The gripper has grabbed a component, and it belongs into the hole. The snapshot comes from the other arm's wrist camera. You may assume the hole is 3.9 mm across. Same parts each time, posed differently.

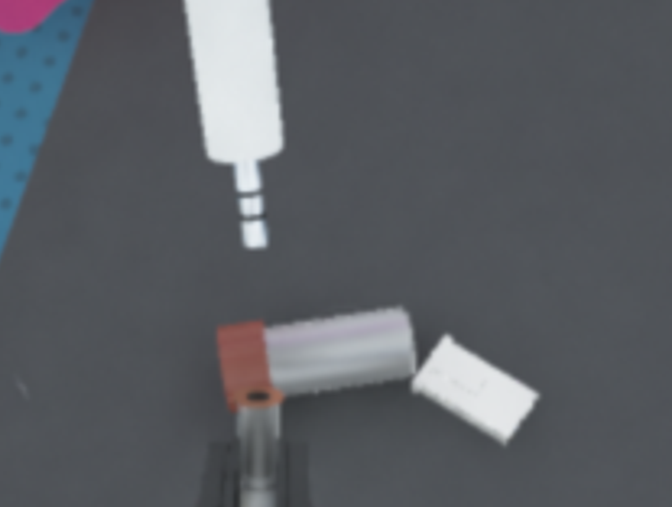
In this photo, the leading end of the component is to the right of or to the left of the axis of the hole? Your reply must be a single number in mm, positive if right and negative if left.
0.0
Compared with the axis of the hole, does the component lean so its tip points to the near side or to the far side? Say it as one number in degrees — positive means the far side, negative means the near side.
4
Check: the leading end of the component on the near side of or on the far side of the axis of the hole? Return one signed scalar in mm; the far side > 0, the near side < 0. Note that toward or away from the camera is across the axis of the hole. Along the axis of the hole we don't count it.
0.0
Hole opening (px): (258, 396)

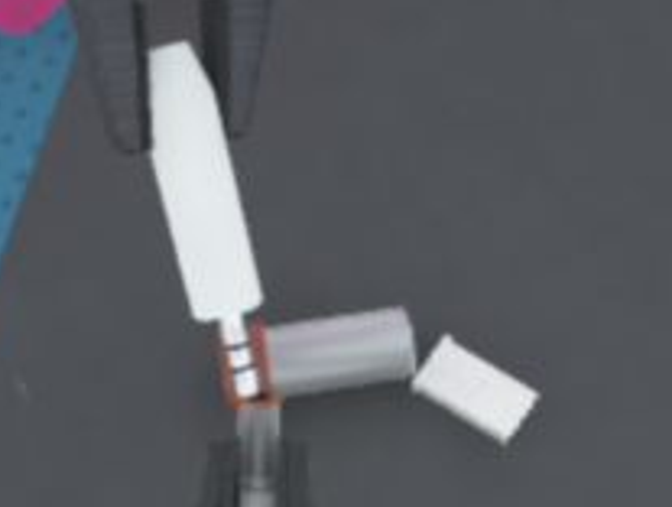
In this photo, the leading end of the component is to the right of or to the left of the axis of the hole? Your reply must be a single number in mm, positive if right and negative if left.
-1.4
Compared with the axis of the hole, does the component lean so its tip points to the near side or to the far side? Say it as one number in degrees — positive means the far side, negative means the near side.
-7
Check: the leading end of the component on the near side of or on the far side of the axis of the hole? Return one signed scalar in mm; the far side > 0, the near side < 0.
-3.1
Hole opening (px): (258, 396)

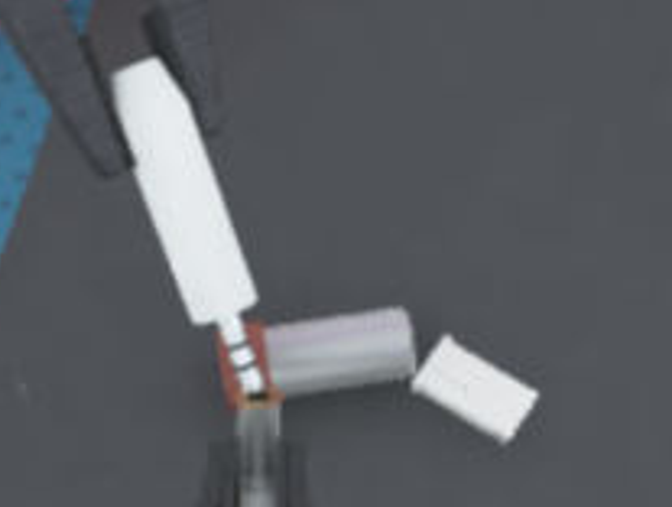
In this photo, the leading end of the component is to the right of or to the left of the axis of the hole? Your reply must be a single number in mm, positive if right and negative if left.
-0.5
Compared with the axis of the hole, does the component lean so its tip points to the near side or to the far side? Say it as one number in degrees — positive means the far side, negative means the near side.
-8
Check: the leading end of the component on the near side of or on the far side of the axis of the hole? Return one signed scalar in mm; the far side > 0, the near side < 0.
0.9
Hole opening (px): (258, 396)

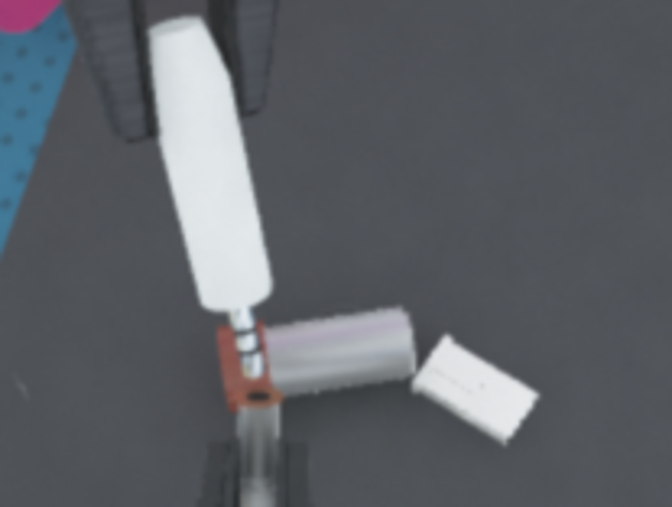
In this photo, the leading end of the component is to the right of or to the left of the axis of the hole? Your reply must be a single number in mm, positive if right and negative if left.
-0.5
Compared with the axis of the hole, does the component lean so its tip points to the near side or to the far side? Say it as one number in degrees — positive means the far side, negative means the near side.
7
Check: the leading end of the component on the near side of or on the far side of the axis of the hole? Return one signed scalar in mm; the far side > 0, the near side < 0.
-3.7
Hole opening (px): (258, 396)

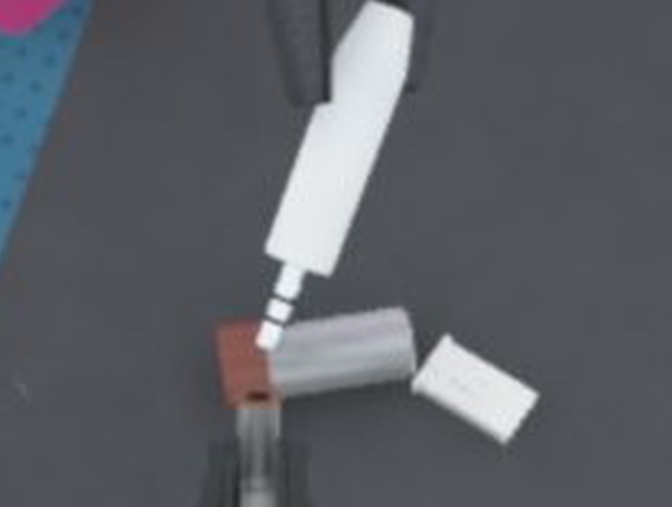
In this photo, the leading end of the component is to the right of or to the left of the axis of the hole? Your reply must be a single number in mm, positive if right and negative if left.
1.3
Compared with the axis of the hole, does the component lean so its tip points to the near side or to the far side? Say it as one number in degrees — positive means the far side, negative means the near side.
-12
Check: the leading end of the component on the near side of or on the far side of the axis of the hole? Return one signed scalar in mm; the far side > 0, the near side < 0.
0.2
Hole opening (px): (258, 396)

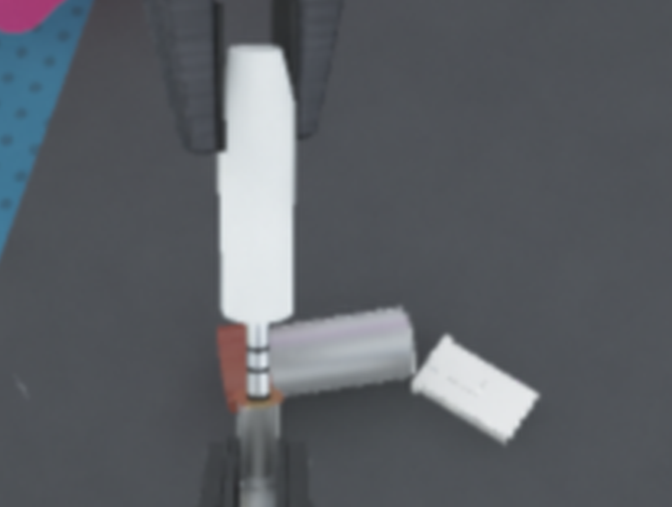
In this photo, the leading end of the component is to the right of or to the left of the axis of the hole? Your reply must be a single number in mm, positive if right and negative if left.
0.0
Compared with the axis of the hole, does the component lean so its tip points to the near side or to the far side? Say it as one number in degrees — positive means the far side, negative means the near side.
0
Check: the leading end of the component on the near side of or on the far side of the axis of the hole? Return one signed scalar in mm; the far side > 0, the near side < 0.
0.0
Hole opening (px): (258, 396)

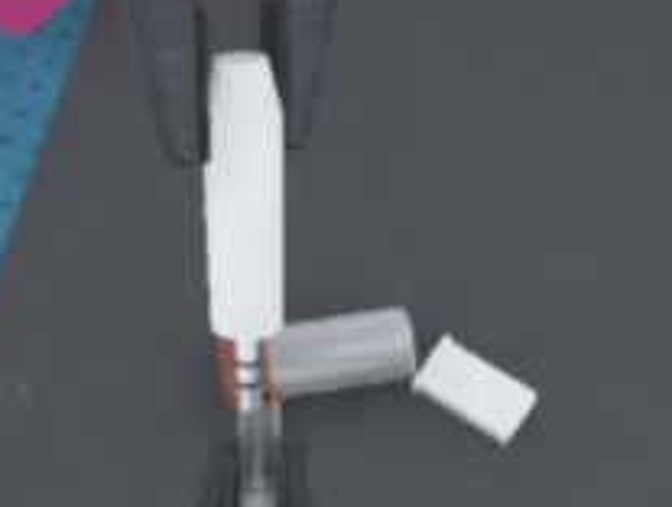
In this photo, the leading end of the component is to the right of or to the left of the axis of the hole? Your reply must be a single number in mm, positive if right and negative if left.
-1.4
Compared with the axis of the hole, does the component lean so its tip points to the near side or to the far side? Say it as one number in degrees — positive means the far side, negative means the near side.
2
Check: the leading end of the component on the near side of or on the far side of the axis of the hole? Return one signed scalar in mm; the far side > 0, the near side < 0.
-5.0
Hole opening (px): (258, 396)

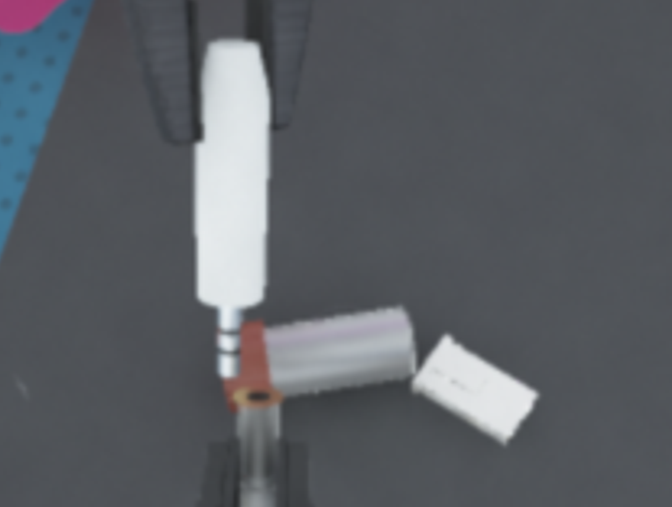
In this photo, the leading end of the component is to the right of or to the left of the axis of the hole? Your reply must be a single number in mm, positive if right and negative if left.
-4.6
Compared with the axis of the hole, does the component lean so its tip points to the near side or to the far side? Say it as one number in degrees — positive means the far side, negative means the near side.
1
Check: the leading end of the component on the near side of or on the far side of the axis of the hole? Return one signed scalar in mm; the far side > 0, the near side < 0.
8.1
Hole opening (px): (258, 396)
